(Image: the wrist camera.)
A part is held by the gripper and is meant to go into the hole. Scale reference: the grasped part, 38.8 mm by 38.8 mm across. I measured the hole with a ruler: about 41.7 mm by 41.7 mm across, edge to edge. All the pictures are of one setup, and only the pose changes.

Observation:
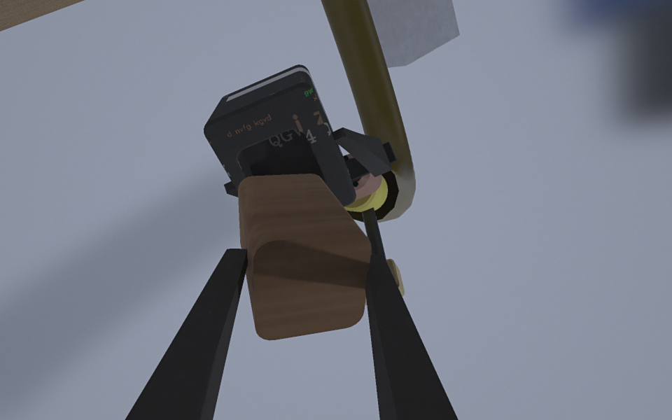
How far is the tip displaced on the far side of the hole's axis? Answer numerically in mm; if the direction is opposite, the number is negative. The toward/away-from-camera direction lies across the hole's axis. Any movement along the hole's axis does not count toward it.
-1.2
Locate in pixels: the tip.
(282, 214)
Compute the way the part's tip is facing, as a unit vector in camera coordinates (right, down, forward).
[-0.30, -0.41, 0.86]

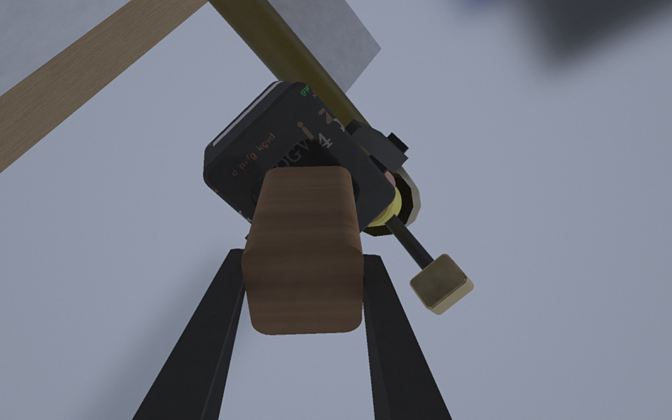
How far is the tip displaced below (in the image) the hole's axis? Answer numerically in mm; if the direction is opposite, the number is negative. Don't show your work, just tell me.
2.5
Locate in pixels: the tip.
(309, 205)
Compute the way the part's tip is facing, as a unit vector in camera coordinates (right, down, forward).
[-0.03, -0.51, 0.86]

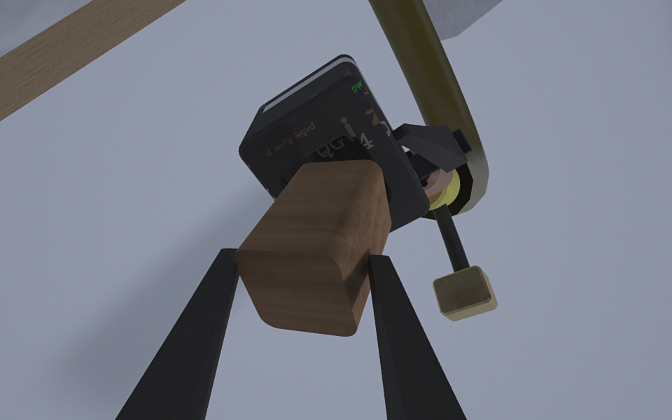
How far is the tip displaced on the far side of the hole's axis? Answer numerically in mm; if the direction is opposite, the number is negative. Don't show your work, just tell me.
0.4
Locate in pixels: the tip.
(345, 199)
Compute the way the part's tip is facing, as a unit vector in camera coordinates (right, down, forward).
[0.31, -0.57, 0.76]

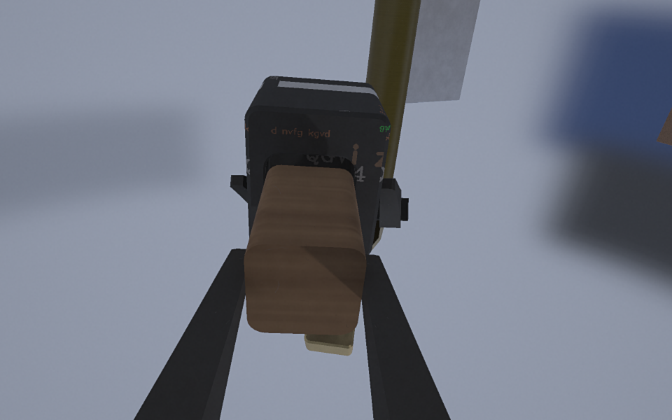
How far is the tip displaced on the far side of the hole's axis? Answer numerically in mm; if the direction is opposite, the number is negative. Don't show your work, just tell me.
0.0
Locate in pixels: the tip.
(308, 205)
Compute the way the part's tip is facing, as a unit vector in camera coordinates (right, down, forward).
[-0.03, -0.51, 0.86]

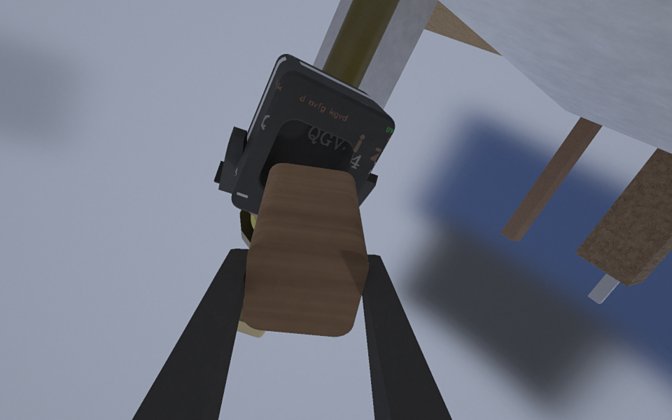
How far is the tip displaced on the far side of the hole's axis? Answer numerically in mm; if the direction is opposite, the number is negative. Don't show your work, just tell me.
4.6
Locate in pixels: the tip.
(308, 205)
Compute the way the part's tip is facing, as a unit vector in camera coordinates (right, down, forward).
[-0.03, -0.51, 0.86]

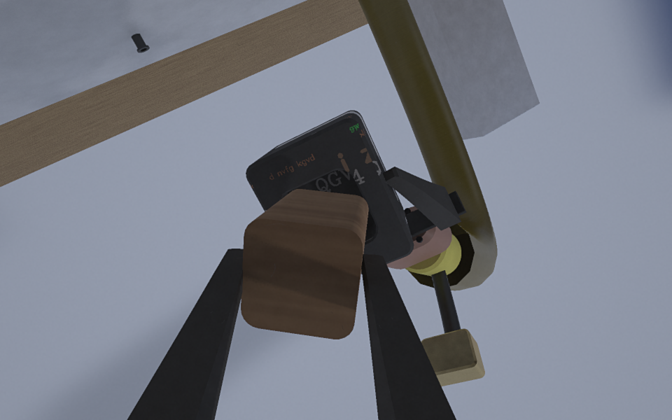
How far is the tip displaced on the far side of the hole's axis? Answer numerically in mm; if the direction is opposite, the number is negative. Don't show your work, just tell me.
0.3
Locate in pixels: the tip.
(324, 232)
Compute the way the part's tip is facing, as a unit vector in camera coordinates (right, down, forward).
[0.11, -0.21, 0.97]

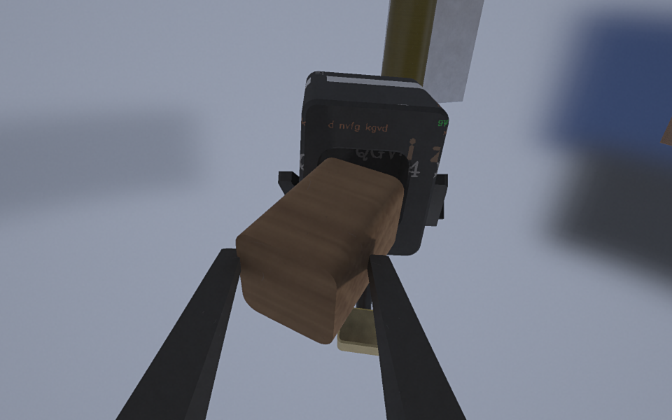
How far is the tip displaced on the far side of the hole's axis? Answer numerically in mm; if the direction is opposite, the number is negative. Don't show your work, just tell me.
-0.6
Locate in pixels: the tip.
(358, 203)
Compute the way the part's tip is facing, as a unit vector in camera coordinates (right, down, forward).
[0.47, -0.52, 0.71]

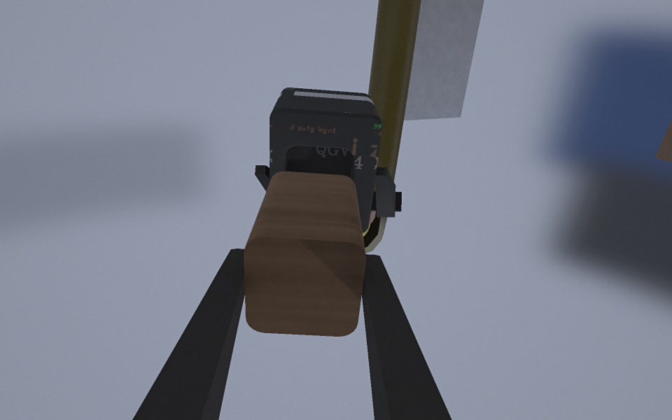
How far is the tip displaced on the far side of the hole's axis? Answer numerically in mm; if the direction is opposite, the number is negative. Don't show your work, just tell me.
-9.0
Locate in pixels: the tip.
(311, 212)
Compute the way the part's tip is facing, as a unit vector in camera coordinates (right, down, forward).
[-0.01, -0.43, 0.90]
